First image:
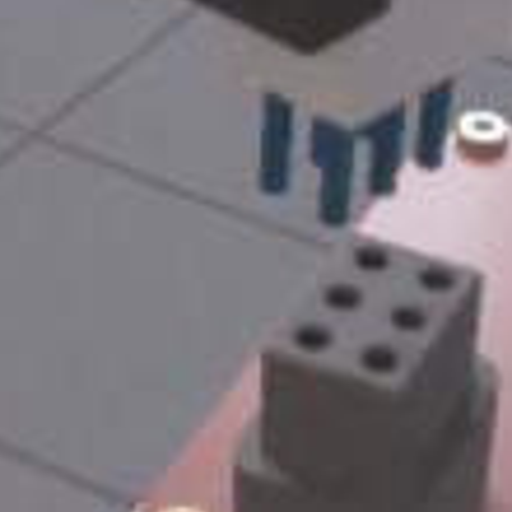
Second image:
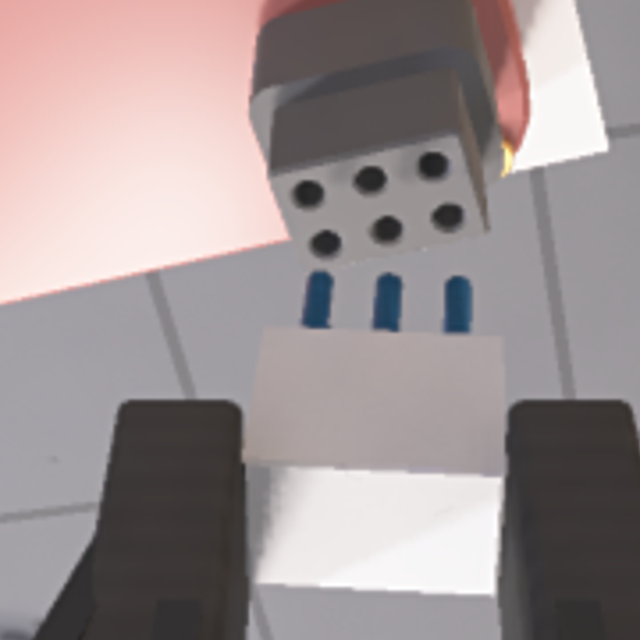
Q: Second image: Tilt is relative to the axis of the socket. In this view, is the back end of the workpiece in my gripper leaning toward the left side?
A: Yes
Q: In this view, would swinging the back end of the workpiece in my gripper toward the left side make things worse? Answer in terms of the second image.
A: Yes
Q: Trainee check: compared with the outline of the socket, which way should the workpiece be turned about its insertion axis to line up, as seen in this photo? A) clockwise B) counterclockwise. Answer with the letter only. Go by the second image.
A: B
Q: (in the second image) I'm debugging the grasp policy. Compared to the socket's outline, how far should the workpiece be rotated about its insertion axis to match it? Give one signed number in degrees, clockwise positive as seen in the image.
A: -16°
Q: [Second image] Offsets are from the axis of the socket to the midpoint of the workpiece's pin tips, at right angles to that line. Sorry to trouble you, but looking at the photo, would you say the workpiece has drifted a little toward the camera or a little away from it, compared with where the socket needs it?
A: away
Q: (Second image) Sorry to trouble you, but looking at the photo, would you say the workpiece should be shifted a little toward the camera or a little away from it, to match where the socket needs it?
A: toward
